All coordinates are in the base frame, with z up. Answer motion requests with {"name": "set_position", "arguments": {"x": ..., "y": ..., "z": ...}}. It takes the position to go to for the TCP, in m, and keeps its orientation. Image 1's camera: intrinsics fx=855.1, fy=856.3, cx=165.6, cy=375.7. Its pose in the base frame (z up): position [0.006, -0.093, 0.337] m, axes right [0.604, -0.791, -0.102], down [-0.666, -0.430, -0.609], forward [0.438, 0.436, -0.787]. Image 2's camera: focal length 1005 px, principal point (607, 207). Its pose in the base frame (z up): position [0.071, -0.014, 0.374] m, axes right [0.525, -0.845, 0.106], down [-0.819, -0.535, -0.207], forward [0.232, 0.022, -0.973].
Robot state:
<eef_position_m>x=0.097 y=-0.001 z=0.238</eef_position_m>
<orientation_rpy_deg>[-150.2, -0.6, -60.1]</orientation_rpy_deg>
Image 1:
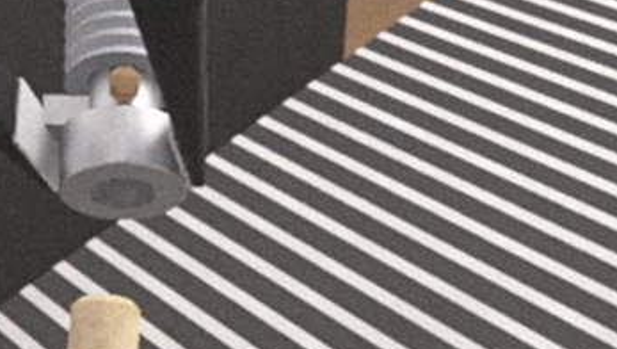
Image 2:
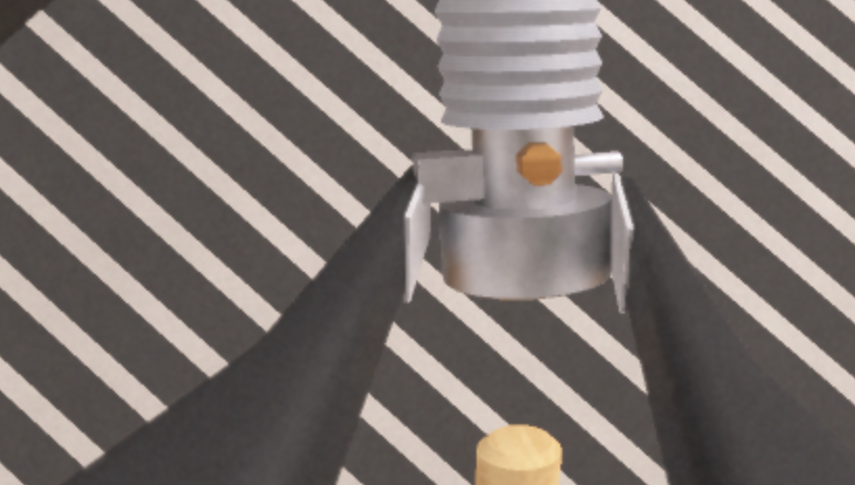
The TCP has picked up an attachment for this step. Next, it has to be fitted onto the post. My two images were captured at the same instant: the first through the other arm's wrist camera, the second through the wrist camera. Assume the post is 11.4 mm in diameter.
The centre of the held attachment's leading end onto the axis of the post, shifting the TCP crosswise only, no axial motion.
{"name": "set_position", "arguments": {"x": 0.095, "y": -0.002, "z": 0.243}}

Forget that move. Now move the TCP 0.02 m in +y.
{"name": "set_position", "arguments": {"x": 0.097, "y": 0.019, "z": 0.238}}

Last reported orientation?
[-150.2, -0.6, -60.1]
